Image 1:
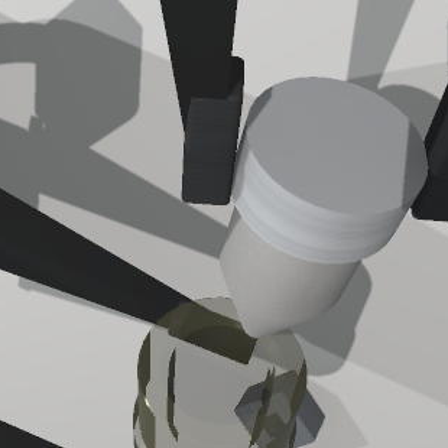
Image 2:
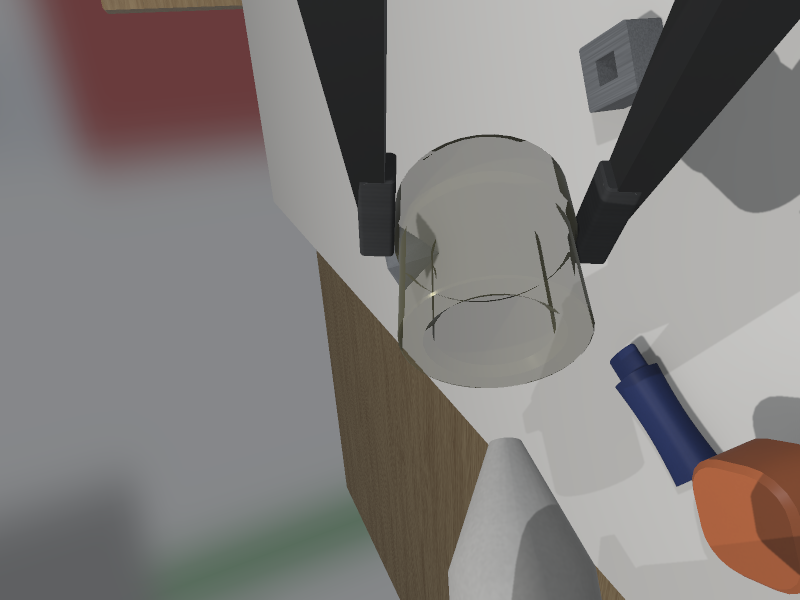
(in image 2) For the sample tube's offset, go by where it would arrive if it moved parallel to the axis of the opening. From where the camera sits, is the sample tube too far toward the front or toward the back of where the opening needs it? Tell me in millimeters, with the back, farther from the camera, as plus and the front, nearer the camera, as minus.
+6 mm
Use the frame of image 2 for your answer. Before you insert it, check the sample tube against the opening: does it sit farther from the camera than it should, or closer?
Farther
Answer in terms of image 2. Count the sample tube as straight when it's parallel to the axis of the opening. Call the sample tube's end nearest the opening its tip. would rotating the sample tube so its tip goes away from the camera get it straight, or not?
yes
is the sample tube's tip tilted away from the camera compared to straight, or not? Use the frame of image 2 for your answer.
no
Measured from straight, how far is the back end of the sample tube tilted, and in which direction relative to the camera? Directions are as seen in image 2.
7°, away from the camera
